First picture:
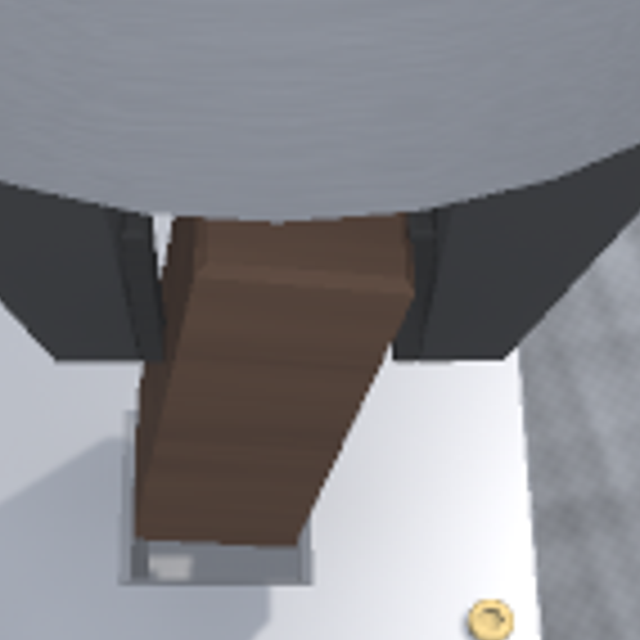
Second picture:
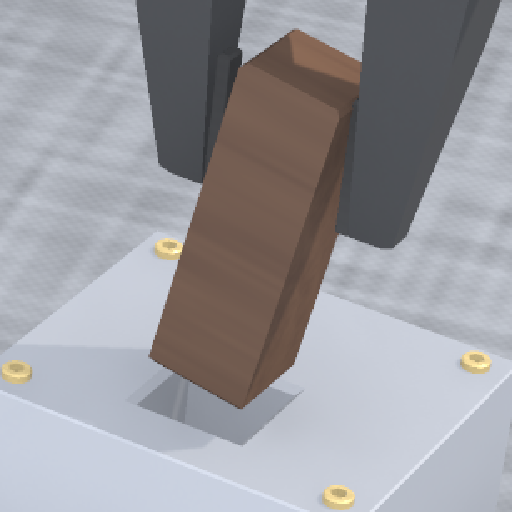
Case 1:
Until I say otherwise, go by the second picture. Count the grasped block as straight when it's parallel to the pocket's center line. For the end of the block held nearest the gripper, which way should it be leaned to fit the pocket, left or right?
left
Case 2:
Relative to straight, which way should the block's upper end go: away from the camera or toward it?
Its upper end should go away from the camera.
